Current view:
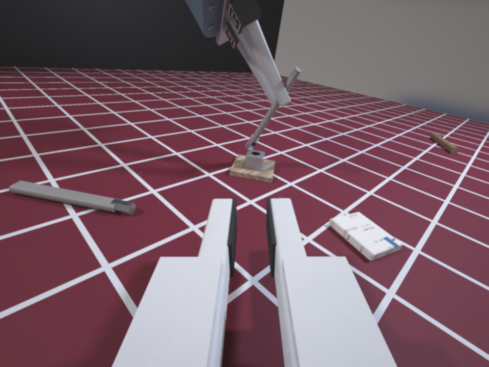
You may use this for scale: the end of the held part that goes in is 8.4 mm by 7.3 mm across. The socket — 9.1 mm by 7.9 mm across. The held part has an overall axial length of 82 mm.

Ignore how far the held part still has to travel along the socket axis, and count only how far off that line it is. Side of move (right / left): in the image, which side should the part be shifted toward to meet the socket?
Right
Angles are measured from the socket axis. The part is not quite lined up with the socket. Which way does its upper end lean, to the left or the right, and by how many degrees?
To the right, 21°
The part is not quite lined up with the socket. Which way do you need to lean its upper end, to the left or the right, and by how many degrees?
To the left, 21°
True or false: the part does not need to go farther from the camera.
True
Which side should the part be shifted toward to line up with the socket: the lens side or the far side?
the lens side
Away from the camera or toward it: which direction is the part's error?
Away from the camera.
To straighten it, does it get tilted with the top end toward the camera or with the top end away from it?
Top away
